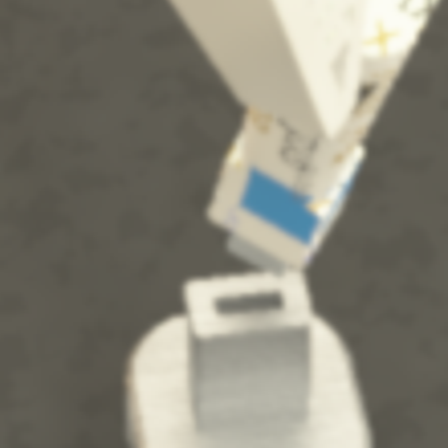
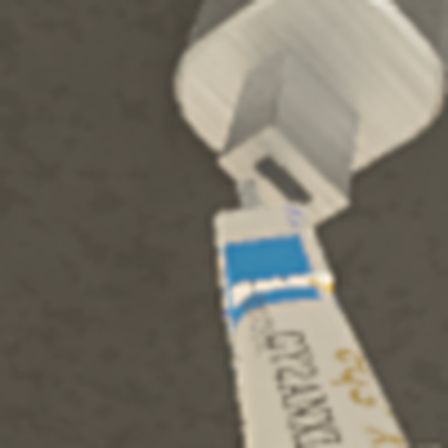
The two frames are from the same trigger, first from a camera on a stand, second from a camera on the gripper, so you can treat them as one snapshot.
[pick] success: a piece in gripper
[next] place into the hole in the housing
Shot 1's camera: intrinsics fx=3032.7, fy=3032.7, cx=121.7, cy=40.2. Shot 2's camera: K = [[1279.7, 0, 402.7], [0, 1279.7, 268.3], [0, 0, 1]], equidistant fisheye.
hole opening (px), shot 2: (283, 182)
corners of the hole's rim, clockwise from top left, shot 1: (211, 297), (282, 289), (286, 308), (215, 316)
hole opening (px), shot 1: (248, 302)
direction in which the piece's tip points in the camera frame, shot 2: [-0.22, -0.41, 0.88]
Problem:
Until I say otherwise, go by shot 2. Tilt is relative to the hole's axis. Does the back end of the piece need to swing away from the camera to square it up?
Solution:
Yes
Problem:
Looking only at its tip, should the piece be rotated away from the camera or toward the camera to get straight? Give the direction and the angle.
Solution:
Toward the camera, 21°
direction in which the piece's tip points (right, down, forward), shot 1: [-0.08, 0.40, 0.91]
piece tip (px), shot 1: (257, 257)
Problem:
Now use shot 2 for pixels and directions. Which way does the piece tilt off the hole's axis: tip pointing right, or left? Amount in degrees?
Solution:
left, 11°
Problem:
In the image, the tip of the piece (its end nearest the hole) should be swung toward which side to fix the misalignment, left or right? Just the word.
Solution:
right
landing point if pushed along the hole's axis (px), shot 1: (257, 280)
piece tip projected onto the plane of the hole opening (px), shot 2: (253, 187)
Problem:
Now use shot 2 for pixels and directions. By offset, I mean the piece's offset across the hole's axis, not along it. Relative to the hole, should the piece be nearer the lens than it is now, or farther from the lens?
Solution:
Nearer
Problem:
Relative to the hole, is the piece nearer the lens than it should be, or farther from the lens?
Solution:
Farther
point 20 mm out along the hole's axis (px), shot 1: (249, 177)
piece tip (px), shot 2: (248, 208)
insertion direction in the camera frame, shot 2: [0.06, -0.67, 0.74]
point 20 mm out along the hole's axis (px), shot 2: (256, 307)
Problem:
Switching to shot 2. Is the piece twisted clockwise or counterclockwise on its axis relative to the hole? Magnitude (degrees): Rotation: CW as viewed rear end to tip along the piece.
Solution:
clockwise, 37°
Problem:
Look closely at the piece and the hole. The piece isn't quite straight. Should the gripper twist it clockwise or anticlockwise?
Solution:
anticlockwise
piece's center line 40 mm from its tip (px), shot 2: (302, 391)
